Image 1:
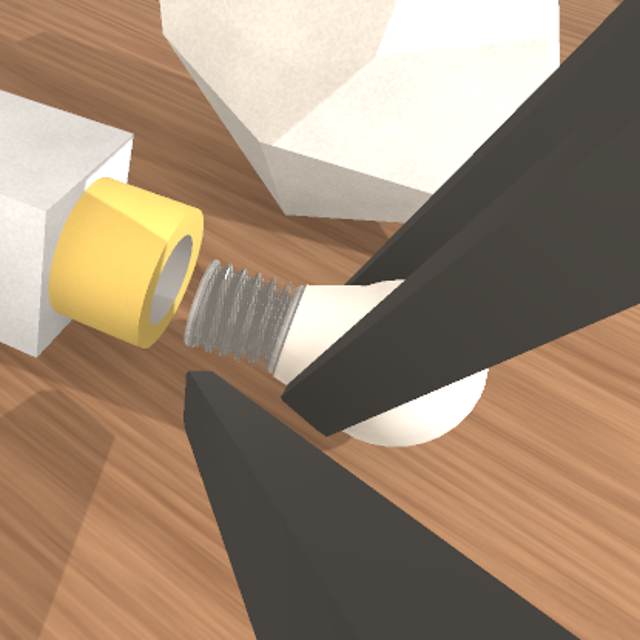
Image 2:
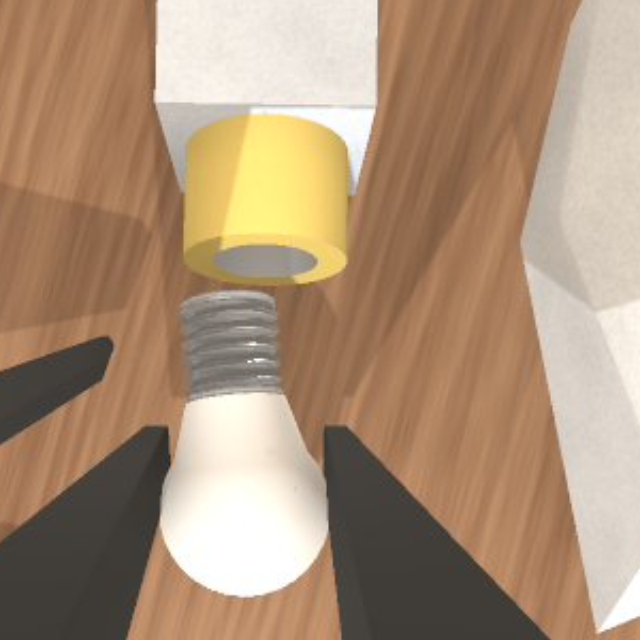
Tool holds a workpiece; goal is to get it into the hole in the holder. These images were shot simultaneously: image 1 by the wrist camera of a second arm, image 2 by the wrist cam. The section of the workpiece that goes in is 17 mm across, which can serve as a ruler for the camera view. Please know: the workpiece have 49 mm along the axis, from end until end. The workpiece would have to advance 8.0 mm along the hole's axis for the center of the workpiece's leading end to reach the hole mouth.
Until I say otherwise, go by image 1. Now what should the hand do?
Swing the workpiece's rear end 3.7° toward the bottom of the picture and 4.6° to the near side, pivoting on its leading end. Shift the workpiece 1.9 mm toward the top of the picture and 6.5 mm to the far side. Then push it straight in.
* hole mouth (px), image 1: (171, 280)
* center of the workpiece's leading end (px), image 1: (199, 302)
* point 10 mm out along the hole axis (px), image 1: (219, 299)
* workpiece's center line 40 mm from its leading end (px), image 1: (422, 372)
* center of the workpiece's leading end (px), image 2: (227, 303)
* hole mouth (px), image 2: (265, 262)
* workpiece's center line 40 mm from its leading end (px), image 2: (247, 538)
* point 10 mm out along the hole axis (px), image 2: (264, 318)
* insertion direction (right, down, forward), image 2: [0.01, -1.00, 0.06]
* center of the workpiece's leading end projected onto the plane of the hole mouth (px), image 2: (228, 256)
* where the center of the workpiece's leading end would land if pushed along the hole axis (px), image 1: (159, 286)
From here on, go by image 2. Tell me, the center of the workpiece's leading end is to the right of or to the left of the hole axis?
left
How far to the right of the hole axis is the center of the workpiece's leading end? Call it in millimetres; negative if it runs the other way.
-6.4
